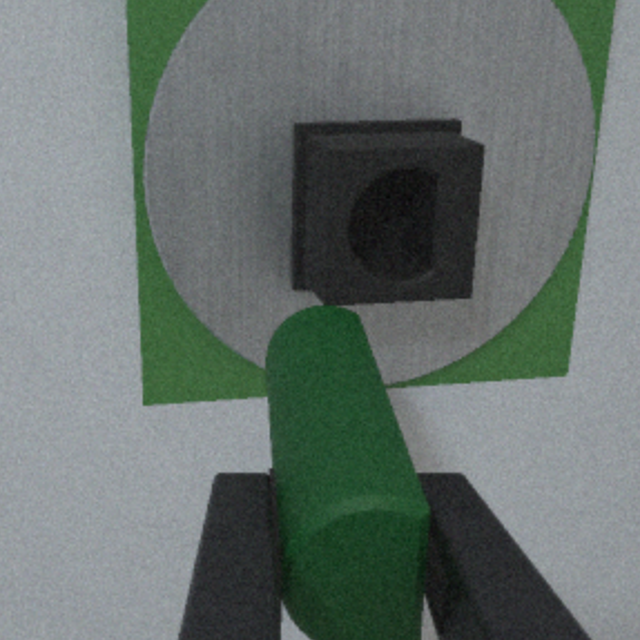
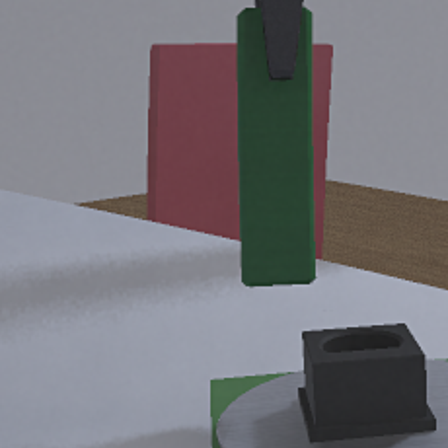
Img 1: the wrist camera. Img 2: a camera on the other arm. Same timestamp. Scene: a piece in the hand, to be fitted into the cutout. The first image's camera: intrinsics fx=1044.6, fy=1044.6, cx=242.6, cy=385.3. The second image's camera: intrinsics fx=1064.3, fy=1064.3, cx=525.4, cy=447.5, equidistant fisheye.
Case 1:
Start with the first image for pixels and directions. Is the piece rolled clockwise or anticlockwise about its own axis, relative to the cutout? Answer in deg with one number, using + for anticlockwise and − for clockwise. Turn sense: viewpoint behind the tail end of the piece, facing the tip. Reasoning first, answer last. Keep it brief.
Across its tip, its midline runs from x=284, y=358 to x=362, y=358
Matched to the cutout, that would run from x=284, y=358 to x=362, y=358
So it's rolled about 0°
Answer: 0
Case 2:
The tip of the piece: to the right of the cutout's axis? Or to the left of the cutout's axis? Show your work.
Tip at x=323, y=358, cutout at x=404, y=227
Gap along the axis ≈ 13.0 mm
Pushed straight in, it lands at x=306, y=335
Its miss has a component of 94.2 px to the left
Scale that way ≈ 5.1 px/mm
Offset = 94.2 / 5.1 = 18.5 mm
Answer: Left
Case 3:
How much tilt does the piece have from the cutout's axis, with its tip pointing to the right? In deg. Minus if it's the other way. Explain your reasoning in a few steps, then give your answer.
Tip at x=323, y=358
50 mm back along its center line: x=350, y=479
If it were straight, that would be at x=416, y=485
The difference has a component of 65.2 px to the left
At about 7.09 px/mm, that's 65.2 / 7.09 = 9.2 mm
Its tail end leans asin(9.2 / 50) = 11° that way, so its tip points to the right
Answer: 11
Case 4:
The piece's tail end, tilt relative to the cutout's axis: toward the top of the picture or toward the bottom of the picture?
Up
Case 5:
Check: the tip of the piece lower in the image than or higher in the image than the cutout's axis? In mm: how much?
Lower, 20.2 mm
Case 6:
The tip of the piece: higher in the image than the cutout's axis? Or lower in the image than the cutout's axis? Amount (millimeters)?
Lower, 20.2 mm
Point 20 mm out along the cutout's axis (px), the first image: x=442, y=254
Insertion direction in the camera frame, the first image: [-0.18, -0.37, 0.91]
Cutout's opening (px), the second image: x=361, y=342
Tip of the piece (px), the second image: x=279, y=284
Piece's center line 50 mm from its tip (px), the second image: x=275, y=105
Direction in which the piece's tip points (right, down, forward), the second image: [0.01, 0.98, 0.22]
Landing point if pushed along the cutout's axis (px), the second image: x=281, y=328
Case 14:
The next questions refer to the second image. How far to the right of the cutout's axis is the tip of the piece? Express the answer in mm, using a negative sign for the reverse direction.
-21.8
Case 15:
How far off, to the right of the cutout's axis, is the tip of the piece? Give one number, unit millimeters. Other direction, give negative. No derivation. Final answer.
-21.8
